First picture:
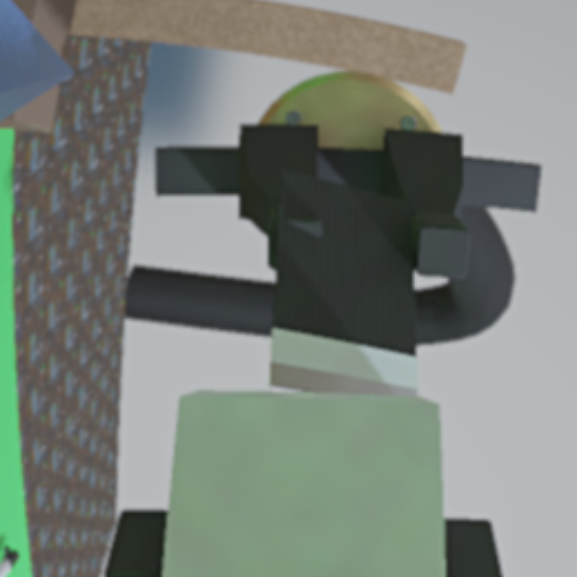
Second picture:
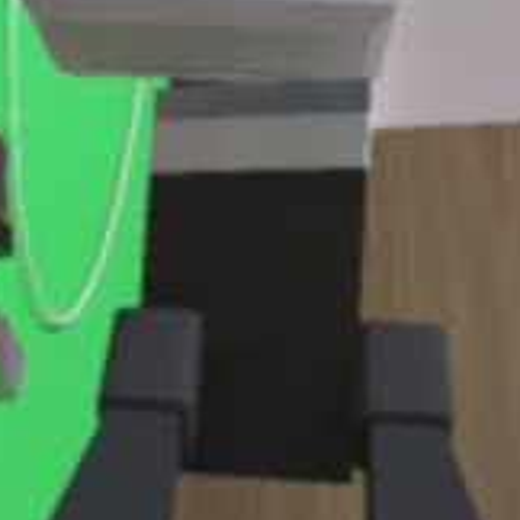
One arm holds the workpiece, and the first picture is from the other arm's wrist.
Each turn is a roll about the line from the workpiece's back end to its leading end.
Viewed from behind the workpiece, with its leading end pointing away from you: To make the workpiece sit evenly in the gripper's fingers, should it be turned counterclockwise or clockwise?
Clockwise

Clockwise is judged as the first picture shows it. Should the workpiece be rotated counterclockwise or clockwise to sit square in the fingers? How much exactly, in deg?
Counterclockwise, 19 deg

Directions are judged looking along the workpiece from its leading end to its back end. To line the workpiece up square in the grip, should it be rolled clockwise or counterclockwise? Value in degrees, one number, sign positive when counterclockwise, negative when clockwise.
19

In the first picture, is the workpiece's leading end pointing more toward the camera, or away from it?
Toward

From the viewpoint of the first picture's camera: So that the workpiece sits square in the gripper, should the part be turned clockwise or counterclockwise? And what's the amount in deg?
Counterclockwise, 19 deg
